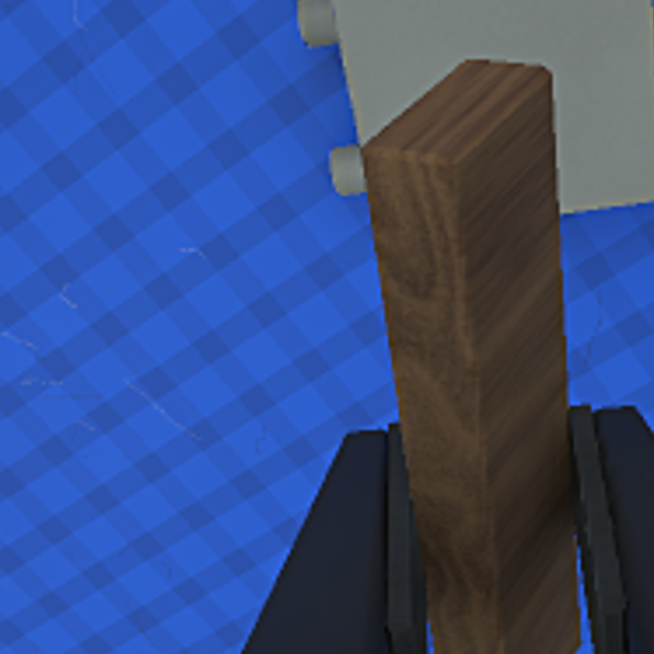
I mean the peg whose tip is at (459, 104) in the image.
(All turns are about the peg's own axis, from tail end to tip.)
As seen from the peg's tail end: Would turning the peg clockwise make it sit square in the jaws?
Yes
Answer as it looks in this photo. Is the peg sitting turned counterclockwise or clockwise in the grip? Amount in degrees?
Clockwise, 29°
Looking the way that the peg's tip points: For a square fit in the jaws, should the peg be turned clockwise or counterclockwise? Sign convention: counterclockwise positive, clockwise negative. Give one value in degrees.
-29
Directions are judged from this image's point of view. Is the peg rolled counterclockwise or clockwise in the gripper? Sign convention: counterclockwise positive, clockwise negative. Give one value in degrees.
-29
